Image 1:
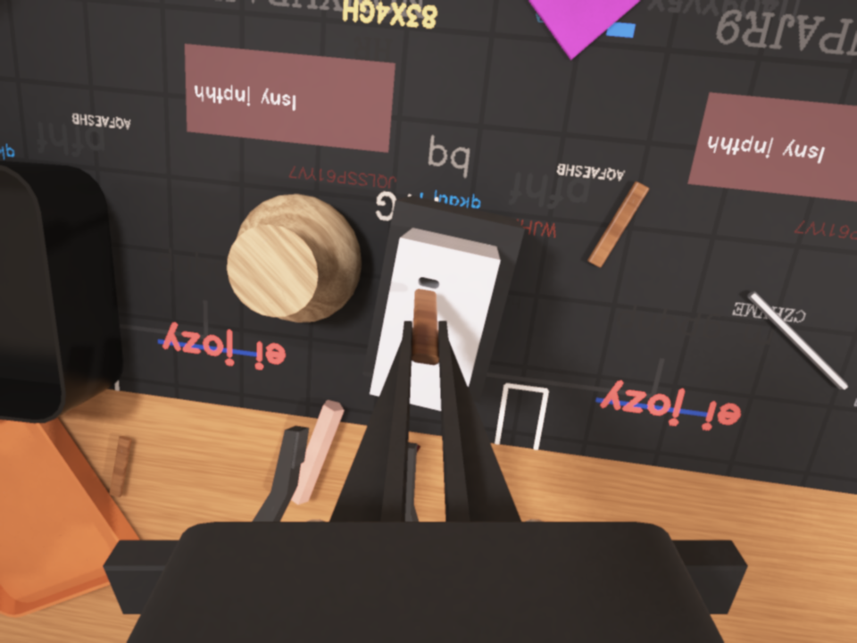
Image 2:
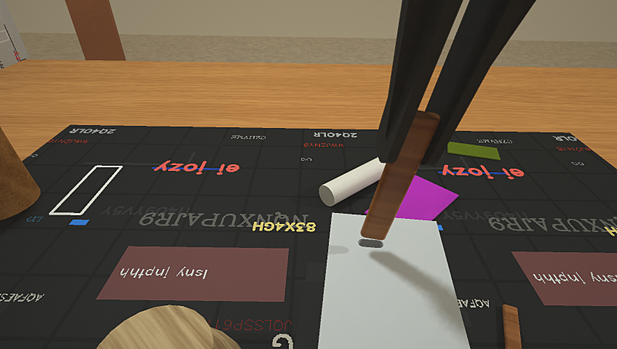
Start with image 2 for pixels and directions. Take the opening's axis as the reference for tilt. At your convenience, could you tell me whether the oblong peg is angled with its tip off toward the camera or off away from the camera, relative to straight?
Away

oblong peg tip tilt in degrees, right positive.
-9

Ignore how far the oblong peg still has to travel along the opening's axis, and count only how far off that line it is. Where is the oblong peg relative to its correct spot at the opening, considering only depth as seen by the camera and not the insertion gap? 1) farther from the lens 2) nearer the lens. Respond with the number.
2

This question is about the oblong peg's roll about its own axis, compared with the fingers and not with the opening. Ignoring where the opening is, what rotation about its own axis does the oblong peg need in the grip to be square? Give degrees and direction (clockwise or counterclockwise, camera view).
10° counterclockwise
